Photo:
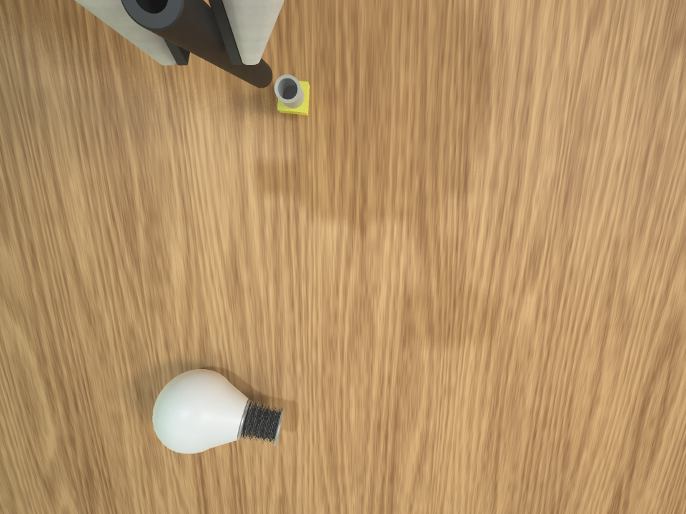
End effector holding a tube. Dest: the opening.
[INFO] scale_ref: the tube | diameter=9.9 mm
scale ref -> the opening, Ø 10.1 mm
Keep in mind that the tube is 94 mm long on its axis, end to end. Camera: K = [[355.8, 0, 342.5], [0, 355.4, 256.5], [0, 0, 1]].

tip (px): (260, 74)
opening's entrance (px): (287, 88)
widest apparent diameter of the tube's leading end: 28 px
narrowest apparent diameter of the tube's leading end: 24 px
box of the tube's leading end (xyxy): [248, 60, 272, 88]
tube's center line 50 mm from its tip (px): (227, 50)
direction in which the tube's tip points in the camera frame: [-0.04, -0.35, 0.94]
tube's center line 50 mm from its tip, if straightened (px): (220, 31)
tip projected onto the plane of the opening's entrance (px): (276, 92)
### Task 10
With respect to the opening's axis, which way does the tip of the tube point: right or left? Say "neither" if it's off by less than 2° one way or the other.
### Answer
neither
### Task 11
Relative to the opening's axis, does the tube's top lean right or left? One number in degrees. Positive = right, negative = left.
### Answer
1
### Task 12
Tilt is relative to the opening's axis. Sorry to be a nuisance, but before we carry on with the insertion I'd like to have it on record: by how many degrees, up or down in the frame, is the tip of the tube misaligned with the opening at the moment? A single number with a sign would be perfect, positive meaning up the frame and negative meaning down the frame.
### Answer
+5°
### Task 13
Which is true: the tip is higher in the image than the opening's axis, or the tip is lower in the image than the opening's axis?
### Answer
lower
